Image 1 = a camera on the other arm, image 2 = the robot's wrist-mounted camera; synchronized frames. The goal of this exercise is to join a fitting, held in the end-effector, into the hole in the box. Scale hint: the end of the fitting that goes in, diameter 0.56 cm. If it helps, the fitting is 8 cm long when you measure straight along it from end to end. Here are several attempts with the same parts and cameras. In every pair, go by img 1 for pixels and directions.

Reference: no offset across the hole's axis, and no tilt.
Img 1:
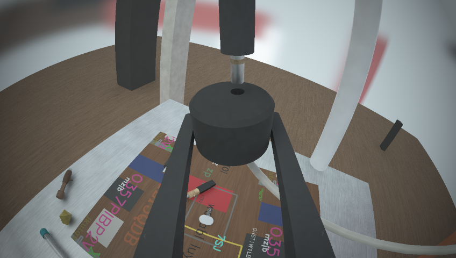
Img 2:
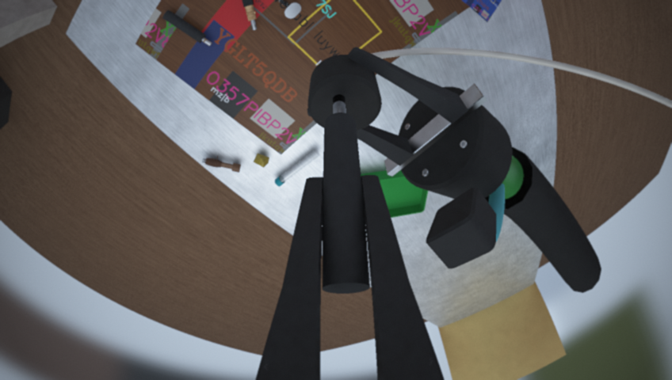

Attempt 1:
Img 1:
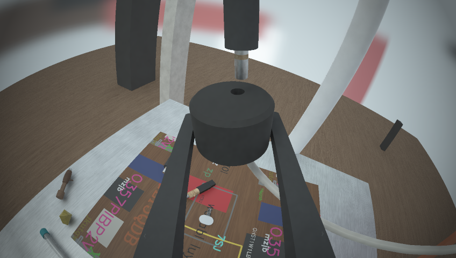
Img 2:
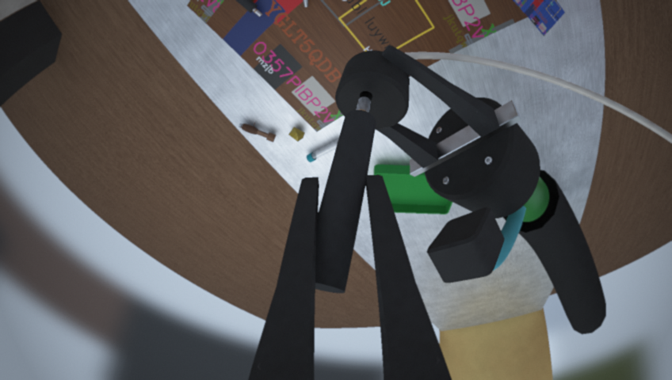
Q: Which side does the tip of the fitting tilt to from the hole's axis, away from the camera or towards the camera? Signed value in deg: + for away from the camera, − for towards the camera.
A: 0
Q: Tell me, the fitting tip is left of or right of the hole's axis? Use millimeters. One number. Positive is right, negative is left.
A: 1.6
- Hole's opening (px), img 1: (237, 91)

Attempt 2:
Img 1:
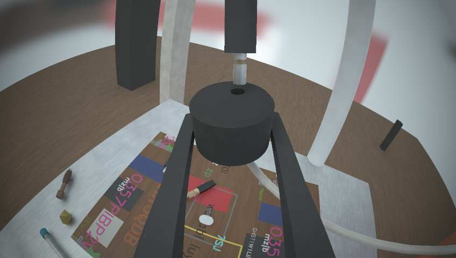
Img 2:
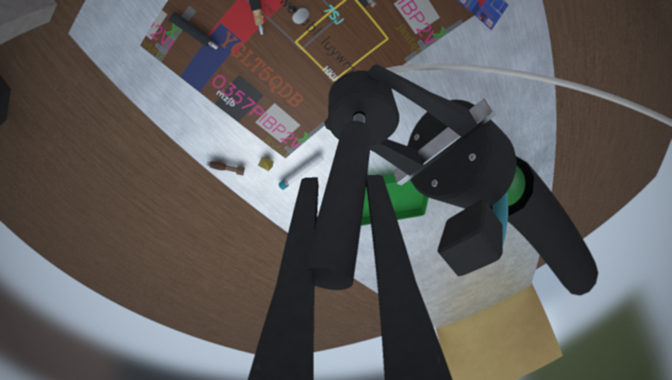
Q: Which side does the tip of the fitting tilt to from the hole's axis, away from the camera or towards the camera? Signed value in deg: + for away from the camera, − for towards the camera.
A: -14
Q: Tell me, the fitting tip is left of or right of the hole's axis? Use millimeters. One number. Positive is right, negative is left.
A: 0.8
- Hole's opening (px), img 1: (237, 91)

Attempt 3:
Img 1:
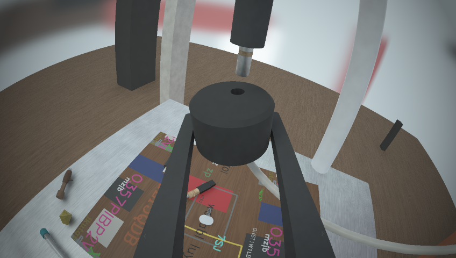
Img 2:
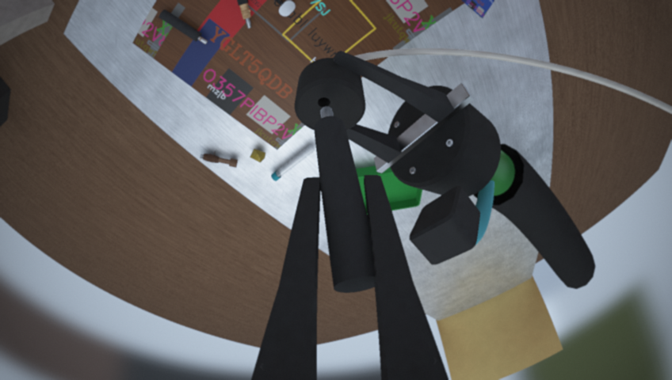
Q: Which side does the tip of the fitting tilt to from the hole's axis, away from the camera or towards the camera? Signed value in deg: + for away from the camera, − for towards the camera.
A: 2
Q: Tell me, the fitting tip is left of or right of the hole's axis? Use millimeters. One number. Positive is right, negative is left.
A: 1.9
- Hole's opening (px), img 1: (237, 91)

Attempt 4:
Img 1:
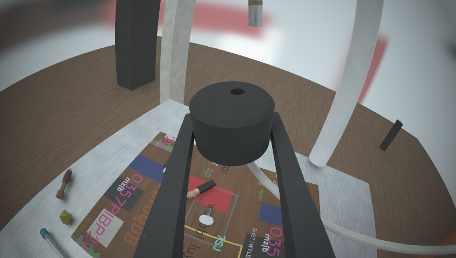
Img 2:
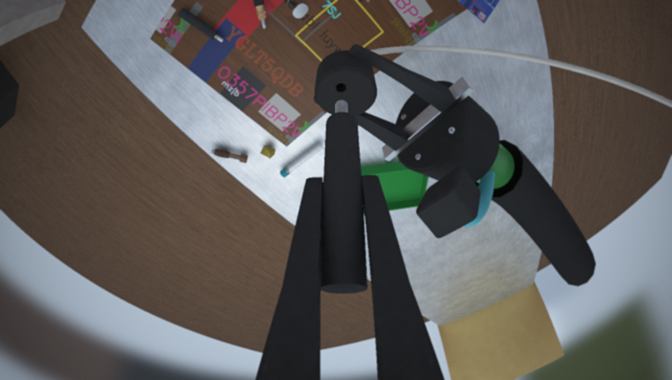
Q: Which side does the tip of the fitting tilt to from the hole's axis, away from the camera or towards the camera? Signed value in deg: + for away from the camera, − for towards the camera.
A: 0
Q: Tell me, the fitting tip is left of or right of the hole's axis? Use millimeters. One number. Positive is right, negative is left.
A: 7.0
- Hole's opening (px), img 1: (237, 91)

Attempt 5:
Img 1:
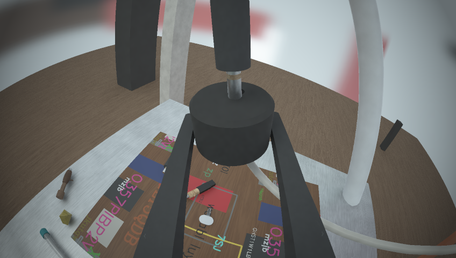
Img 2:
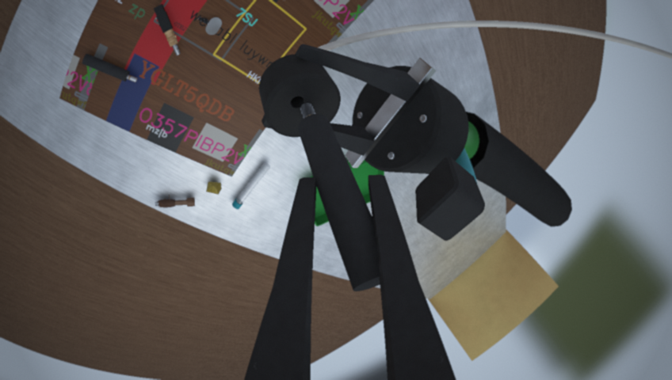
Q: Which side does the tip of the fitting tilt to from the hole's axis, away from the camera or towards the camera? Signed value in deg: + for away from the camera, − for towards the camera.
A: -1
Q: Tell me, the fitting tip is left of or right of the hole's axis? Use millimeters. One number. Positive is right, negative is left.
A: -1.1
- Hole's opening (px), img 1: (237, 91)
